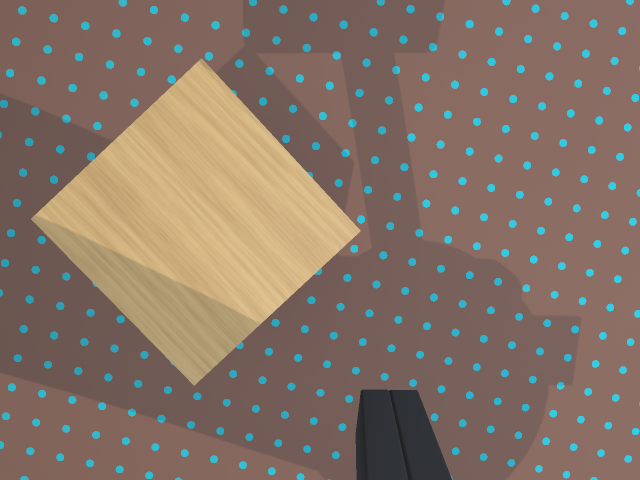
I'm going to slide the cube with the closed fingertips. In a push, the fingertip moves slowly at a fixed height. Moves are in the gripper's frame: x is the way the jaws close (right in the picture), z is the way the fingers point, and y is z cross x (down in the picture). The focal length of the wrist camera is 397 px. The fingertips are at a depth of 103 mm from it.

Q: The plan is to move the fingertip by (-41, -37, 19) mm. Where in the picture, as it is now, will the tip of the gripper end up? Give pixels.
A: (228, 244)

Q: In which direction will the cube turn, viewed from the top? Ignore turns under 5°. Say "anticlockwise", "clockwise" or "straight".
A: straight
